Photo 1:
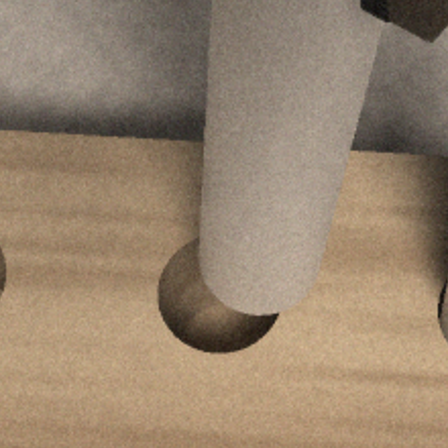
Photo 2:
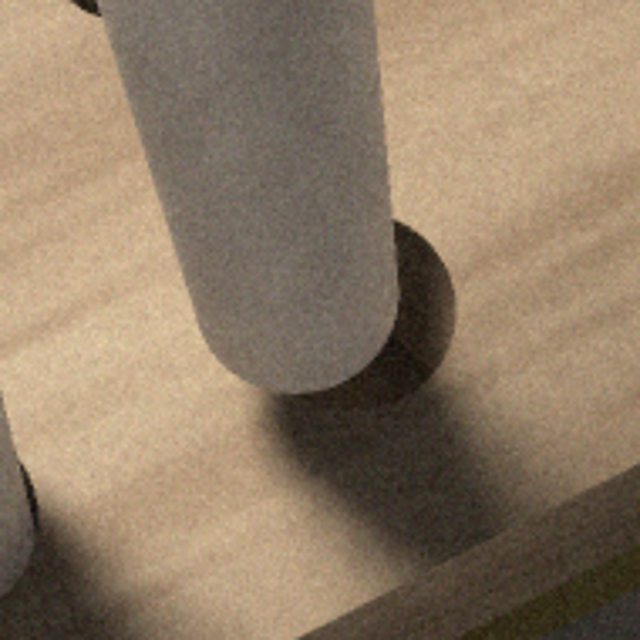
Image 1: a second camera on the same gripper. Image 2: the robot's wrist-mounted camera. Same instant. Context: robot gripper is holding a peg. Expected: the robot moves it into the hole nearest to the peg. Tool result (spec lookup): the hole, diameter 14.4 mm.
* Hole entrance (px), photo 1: (220, 293)
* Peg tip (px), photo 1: (259, 256)
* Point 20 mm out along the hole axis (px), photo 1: (210, 231)
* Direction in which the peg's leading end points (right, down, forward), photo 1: [-0.03, 0.25, 0.97]
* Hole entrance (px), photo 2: (350, 309)
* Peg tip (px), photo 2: (296, 294)
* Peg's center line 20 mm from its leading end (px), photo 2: (276, 195)
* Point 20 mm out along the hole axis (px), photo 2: (363, 212)
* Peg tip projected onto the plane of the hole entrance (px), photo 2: (291, 347)
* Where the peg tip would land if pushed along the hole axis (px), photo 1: (262, 291)

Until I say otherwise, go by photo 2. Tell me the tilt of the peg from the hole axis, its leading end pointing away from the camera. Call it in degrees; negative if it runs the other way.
1

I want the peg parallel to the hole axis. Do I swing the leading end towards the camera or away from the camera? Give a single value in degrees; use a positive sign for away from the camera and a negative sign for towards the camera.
-1

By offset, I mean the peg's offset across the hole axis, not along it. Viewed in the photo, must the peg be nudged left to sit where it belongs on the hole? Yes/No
No

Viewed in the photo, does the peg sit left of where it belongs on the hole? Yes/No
Yes

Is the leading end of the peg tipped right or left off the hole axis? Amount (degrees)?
4 degrees right

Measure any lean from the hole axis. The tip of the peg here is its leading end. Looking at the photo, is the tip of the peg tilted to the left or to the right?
To the right.

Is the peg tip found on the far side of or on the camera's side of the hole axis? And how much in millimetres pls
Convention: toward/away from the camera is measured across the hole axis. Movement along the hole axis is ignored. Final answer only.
3.1 mm to the camera's side

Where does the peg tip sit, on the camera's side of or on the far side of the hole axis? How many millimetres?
3.1 mm to the camera's side
